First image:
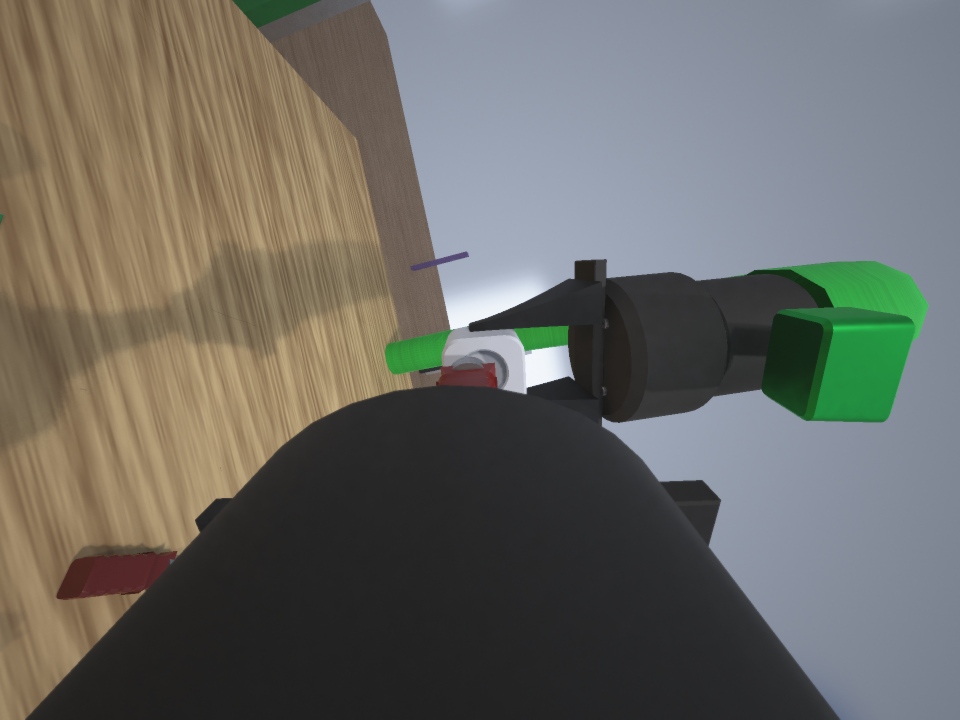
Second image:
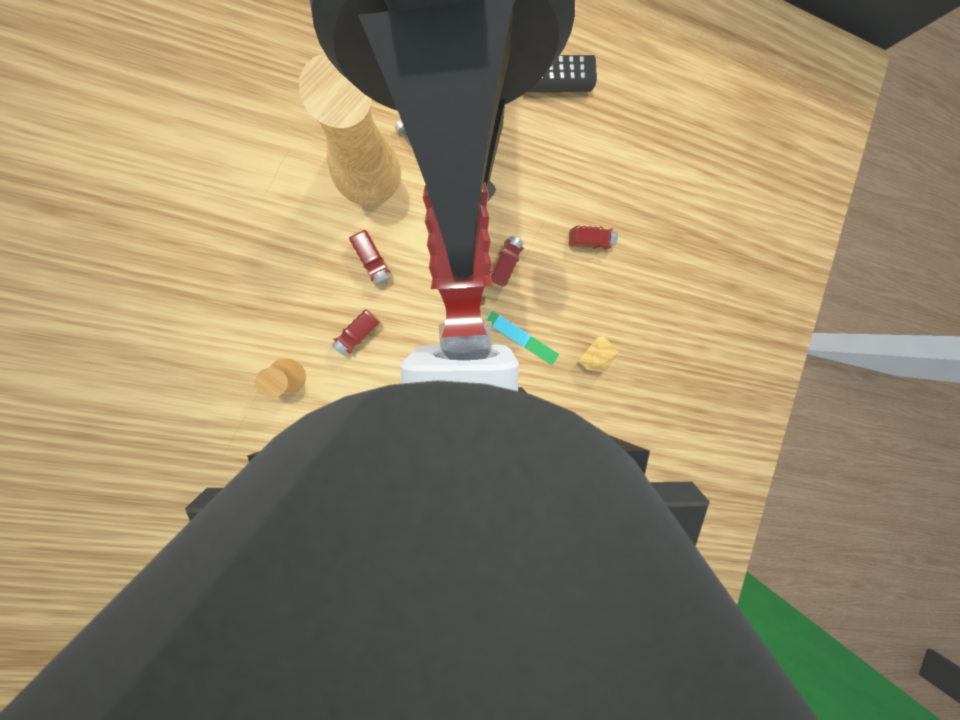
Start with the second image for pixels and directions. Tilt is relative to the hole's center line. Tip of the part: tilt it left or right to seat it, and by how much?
Left by 3°

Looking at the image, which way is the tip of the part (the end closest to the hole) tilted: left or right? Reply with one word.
right

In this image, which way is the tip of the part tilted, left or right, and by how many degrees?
Right, 3 degrees

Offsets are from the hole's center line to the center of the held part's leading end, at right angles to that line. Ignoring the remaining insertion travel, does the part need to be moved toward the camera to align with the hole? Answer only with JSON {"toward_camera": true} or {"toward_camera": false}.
{"toward_camera": true}

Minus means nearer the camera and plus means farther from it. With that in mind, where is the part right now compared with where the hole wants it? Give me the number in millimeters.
+6.1 mm

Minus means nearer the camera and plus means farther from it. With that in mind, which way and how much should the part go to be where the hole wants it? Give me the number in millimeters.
-6.1 mm
